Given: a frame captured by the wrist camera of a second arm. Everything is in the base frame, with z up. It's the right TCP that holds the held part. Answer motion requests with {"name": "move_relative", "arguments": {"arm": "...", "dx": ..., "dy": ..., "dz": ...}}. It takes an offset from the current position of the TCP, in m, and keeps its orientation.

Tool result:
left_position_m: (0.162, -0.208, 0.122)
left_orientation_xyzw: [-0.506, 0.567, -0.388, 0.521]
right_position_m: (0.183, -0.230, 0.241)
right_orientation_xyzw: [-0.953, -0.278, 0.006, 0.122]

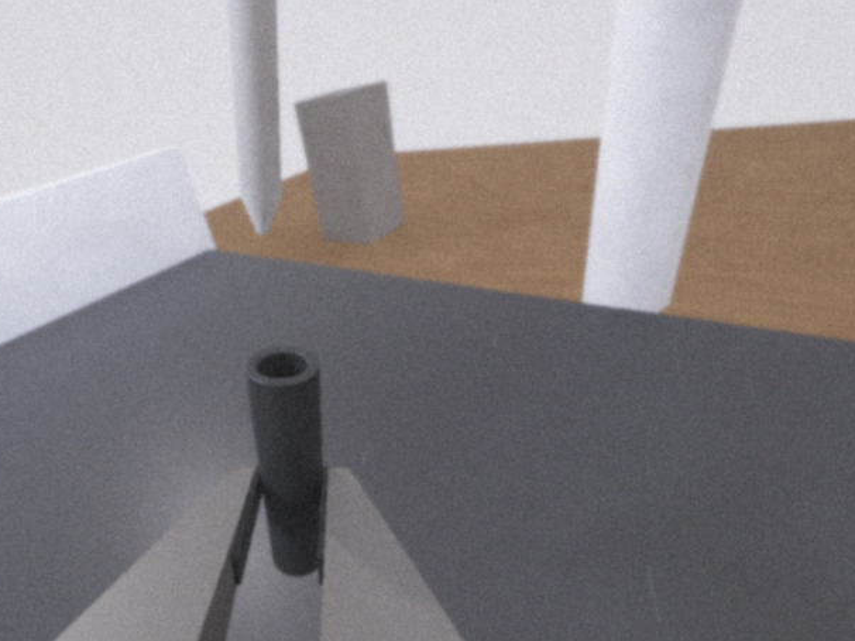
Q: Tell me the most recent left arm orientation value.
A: [-0.506, 0.567, -0.388, 0.521]

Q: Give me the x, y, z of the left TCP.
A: (0.162, -0.208, 0.122)

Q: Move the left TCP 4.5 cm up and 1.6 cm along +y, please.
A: {"name": "move_relative", "arguments": {"arm": "left", "dx": 0.000, "dy": 0.016, "dz": 0.045}}
